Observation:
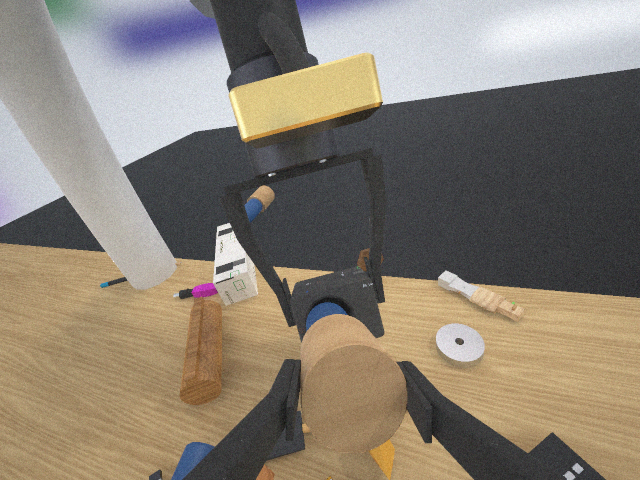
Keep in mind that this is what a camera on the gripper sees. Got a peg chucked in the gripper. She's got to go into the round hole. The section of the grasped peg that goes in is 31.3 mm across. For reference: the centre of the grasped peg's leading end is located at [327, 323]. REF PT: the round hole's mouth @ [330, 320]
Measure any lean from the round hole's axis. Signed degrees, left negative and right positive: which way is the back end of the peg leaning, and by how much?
+3.9°

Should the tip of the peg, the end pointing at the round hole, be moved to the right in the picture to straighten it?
Yes

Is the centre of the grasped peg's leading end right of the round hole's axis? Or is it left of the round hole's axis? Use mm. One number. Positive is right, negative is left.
-2.7

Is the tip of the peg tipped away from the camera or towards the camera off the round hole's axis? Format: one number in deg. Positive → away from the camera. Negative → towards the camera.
5.4

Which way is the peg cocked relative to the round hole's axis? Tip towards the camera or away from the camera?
Away
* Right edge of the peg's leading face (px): [345, 320]
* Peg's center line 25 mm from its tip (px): [330, 333]
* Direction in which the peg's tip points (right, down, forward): [-0.07, 0.03, 1.00]
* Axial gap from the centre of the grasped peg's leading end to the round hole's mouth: 6.2 mm
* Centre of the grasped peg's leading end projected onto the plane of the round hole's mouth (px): [327, 320]
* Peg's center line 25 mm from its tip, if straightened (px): [328, 337]
